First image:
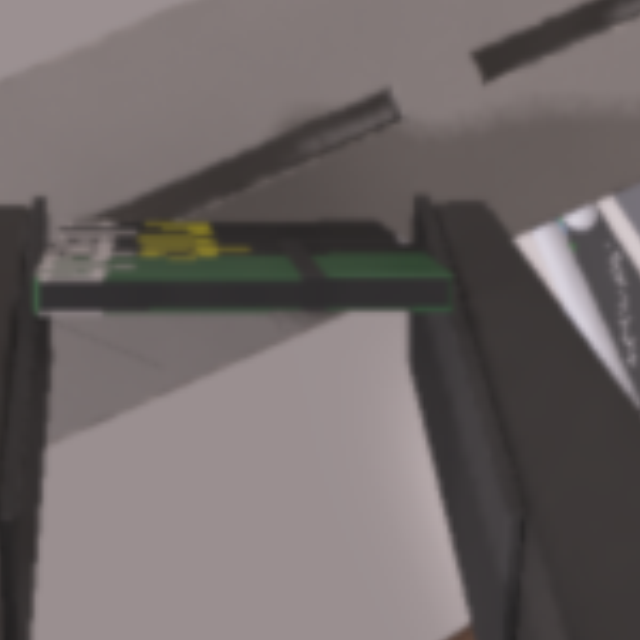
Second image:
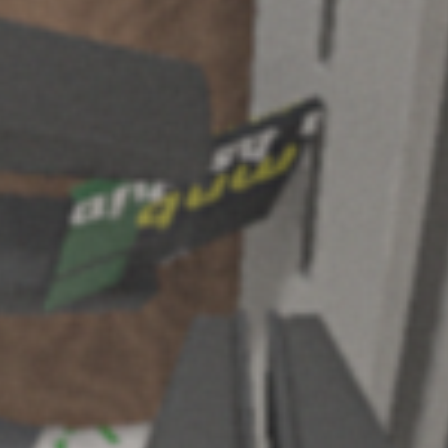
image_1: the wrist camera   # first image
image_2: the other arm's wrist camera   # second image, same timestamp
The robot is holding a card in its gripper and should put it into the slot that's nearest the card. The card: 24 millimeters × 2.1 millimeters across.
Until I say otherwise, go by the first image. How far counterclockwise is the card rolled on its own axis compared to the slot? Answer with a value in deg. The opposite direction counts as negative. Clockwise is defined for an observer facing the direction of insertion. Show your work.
Across its leading end, its midline runs from (61, 236) to (377, 234)
Matched to the slot, that would run from (74, 299) to (363, 172)
So it's rolled about 23° clockwise
Final answer: -23

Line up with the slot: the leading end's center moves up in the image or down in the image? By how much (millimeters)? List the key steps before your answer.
Leading end at (219, 235), slot at (252, 167)
Gap along the axis ≈ 0.1 mm
Pushed straight in, it lands at (219, 235)
Its miss has a component of 67.8 px down in the image
Scale that way ≈ 13.43 px/mm
Offset = 67.8 / 13.43 = 5.0 mm
Final answer: 5.0 mm up

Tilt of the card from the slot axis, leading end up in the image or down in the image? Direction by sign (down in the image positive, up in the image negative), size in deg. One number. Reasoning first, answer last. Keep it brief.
Leading end at (219, 235)
30 mm back along its center line: (241, 289)
If it were straight, that would be at (241, 289)
The difference has a component of 0.0 px up in the image
At about 17.7 px/mm, that's 0.0 / 17.7 = 0.0 mm
Its rear end leans asin(0.0 / 30) = 0° that way
Final answer: 0
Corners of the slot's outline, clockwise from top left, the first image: (99, 216), (390, 88), (404, 119), (112, 247)
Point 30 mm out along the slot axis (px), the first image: (284, 200)
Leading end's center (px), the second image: (292, 159)
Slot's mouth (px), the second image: (309, 203)
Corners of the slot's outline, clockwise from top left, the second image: (310, 114), (324, 125), (308, 285), (296, 274)
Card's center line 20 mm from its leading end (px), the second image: (150, 217)
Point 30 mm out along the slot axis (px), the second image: (91, 295)
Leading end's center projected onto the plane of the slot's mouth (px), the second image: (293, 159)

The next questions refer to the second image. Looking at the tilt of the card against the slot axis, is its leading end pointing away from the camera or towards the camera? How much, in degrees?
0°
